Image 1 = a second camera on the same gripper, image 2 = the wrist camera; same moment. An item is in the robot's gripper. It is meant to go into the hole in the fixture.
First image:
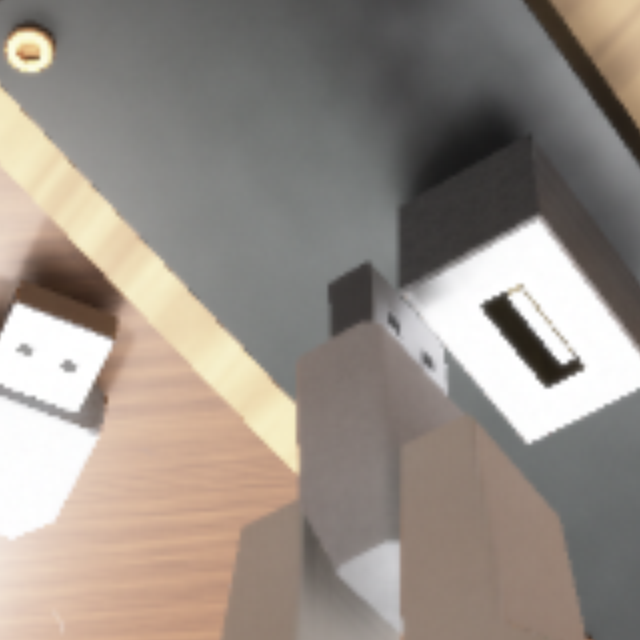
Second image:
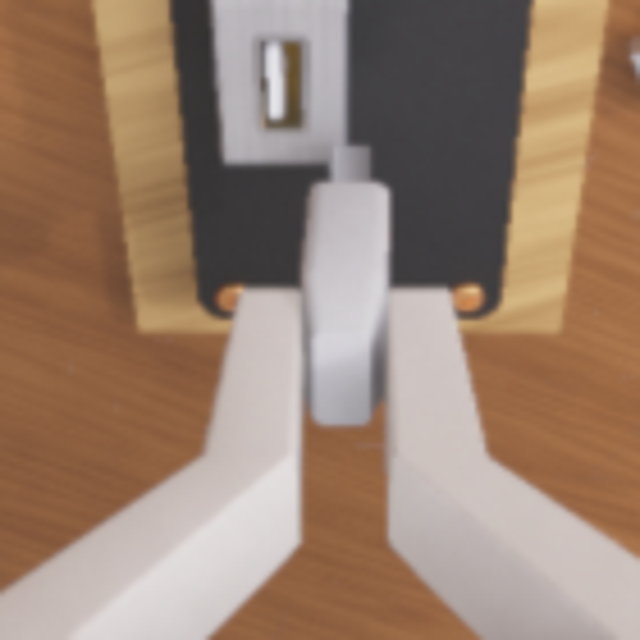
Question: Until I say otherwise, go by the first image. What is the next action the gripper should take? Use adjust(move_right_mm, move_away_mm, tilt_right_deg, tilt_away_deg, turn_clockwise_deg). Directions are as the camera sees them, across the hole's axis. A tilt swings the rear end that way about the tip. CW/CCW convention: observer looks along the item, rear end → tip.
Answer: adjust(13.3, 6.2, -3, -2, 0)

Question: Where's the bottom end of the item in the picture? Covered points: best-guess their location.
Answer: (386, 313)

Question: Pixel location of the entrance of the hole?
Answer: (533, 337)

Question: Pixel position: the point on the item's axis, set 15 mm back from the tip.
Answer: (395, 426)

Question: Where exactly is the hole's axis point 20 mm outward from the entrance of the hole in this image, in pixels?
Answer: (547, 483)

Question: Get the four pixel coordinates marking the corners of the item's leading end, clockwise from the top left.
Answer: (326, 283), (368, 258), (443, 343), (402, 366)

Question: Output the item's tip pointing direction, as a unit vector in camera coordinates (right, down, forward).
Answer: [-0.06, -0.64, 0.76]

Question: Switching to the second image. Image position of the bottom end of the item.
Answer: (352, 187)

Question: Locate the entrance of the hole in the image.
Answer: (281, 86)

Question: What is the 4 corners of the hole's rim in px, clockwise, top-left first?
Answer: (259, 41), (301, 41), (303, 129), (263, 129)

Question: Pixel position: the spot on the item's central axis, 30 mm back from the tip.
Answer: (343, 353)

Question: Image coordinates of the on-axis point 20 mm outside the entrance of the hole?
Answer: (274, 190)

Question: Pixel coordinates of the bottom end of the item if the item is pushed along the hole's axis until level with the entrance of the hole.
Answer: (352, 169)

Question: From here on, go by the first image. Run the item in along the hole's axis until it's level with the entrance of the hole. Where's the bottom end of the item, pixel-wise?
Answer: (386, 290)

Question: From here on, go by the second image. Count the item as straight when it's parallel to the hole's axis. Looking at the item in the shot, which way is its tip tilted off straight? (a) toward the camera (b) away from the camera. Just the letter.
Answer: b
